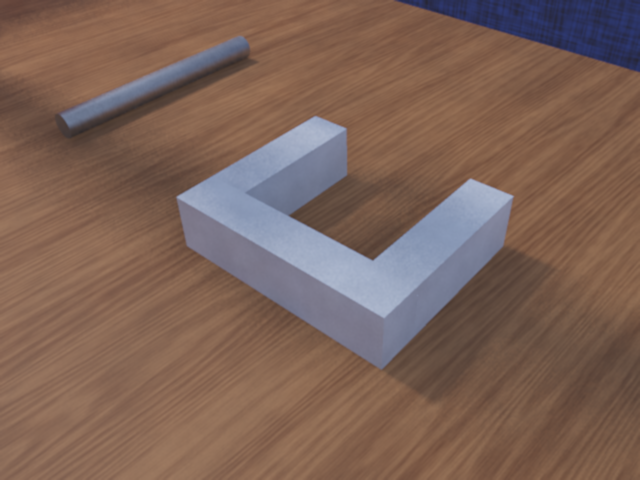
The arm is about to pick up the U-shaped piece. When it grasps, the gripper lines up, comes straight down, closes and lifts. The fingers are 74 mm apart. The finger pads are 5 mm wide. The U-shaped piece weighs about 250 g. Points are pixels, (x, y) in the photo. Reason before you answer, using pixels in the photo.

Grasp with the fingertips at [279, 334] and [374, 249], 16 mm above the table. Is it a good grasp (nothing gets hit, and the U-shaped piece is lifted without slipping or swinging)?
Way in: clear.
The fingers overlap it by 18 mm from their tips.
Width at the pads: 25 mm
Once gripped, the pads press on it head-on.
Weight: about 250 g
Center of mass: [328, 232], 41 mm horizontally from the middle of where it's gripped
The pads can hold that.
Answer: Yes
